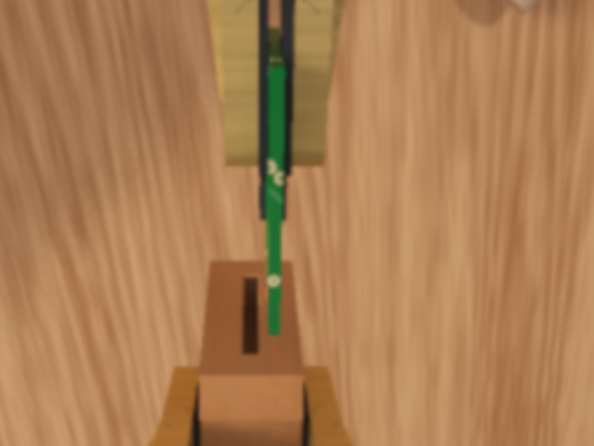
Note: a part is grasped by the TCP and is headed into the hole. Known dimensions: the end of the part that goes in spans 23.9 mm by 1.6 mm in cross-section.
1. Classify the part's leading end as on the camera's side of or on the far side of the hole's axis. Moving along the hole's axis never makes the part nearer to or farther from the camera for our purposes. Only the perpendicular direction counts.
Camera's side
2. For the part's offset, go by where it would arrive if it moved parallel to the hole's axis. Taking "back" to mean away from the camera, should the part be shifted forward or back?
back
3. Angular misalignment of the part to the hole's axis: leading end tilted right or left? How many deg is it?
0°
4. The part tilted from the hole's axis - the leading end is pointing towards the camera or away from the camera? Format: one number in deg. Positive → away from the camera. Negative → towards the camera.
0
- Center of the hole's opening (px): (251, 311)
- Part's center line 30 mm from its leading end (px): (274, 68)
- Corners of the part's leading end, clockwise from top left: (265, 257), (276, 257), (280, 336), (267, 336)
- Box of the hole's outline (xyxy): [242, 275, 259, 353]
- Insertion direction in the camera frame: [0.00, 0.87, 0.49]
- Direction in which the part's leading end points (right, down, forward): [0.00, 0.87, 0.49]
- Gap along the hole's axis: 5.5 mm
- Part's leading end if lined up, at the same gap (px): (251, 276)
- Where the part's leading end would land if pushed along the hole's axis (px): (271, 329)
